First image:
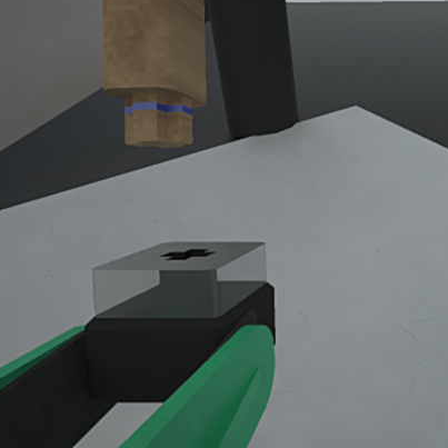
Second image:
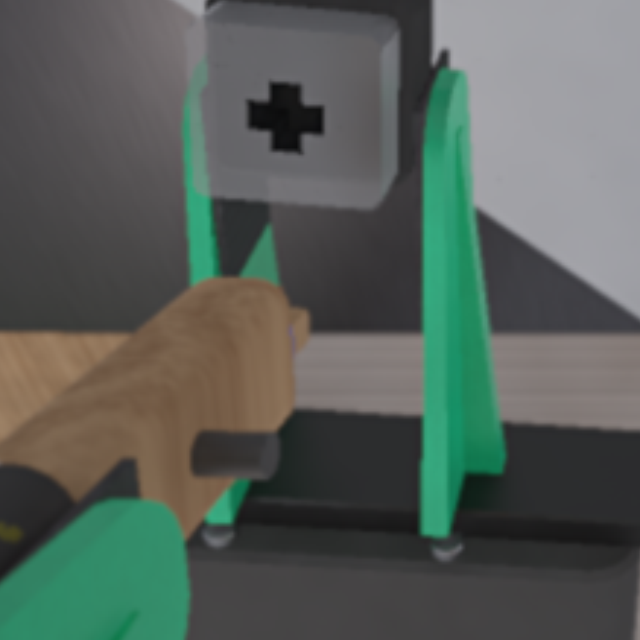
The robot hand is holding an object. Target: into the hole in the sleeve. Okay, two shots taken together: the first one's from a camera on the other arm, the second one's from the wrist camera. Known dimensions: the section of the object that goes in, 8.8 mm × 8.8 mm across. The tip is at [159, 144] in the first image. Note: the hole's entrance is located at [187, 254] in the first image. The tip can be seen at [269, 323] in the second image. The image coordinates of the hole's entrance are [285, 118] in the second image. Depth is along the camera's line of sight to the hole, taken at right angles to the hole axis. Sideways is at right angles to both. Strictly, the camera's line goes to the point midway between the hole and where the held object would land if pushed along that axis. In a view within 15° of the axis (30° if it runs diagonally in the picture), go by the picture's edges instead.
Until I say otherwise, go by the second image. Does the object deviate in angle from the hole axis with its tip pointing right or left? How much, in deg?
right, 2°

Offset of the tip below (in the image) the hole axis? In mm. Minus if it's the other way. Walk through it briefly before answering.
Tip at [269, 323], hole at [285, 118]
Gap along the axis ≈ 22.0 mm
Pushed straight in, it lands at [326, 232]
Its miss has a component of 116.5 px down in the image
Scale that way ≈ 7.57 px/mm
Offset = 116.5 / 7.57 = 15.4 mm
Answer: 15.4

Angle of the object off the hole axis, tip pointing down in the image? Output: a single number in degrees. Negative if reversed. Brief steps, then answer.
Tip at [269, 323]
20 mm back along its center line: [187, 404]
If it were straight, that would be at [200, 431]
The difference has a component of 26.0 px up in the image
At about 9.2 px/mm, that's 26.0 / 9.2 = 2.8 mm
Its back end leans asin(2.8 / 20) = 8° that way, so its tip points down in the image
Answer: 8

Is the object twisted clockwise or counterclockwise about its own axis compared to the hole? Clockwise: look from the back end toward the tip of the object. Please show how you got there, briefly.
Across its tip, its midline runs from [266, 286] to [272, 359]
Matched to the hole, that would run from [270, 287] to [268, 359]
So it's rolled about 6° counterclockwise
Answer: counterclockwise
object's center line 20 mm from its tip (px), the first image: [157, 25]
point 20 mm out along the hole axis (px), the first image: [183, 152]
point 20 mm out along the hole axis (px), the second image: [226, 187]
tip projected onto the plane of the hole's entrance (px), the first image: [165, 275]

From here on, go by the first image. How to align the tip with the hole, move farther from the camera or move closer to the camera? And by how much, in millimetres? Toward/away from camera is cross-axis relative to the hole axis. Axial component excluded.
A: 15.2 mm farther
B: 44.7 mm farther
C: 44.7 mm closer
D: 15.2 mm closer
A

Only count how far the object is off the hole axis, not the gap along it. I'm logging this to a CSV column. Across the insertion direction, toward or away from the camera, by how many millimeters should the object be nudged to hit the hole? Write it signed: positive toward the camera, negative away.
-15.2

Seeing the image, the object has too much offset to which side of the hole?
The left

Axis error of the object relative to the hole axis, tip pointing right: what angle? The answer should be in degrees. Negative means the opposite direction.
-1

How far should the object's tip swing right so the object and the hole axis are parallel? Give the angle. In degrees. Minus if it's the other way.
1
